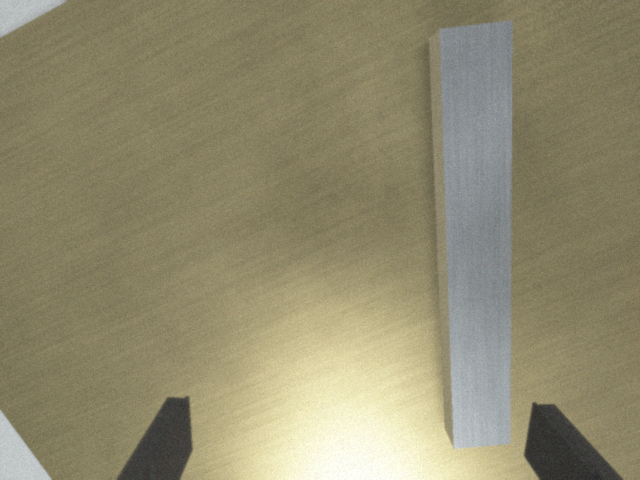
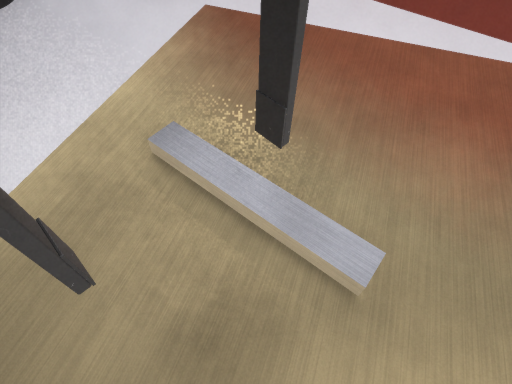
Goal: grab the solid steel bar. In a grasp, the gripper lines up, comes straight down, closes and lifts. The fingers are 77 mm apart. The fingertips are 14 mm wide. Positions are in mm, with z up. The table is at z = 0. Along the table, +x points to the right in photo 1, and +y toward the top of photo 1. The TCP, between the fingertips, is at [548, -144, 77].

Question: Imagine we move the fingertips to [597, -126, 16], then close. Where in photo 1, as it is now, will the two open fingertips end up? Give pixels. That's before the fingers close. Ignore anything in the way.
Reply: [372, 267] and [579, 271]

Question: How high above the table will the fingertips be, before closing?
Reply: 16 mm

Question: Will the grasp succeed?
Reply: No.

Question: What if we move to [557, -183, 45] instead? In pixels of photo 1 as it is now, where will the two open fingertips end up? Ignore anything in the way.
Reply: [258, 457] and [489, 461]

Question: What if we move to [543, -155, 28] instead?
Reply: [221, 356] and [436, 360]

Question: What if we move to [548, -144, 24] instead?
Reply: [239, 321] and [451, 325]
